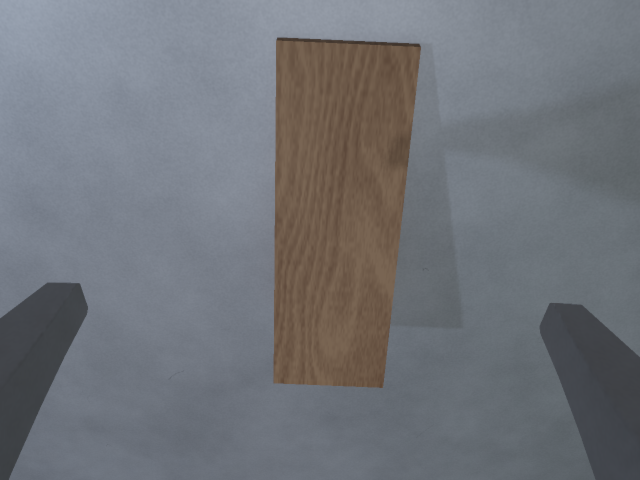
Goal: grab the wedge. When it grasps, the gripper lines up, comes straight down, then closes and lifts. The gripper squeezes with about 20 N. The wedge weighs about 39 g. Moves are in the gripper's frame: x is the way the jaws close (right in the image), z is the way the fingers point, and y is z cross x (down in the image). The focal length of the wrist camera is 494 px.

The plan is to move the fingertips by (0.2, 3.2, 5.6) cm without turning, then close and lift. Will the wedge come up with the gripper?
Yes.
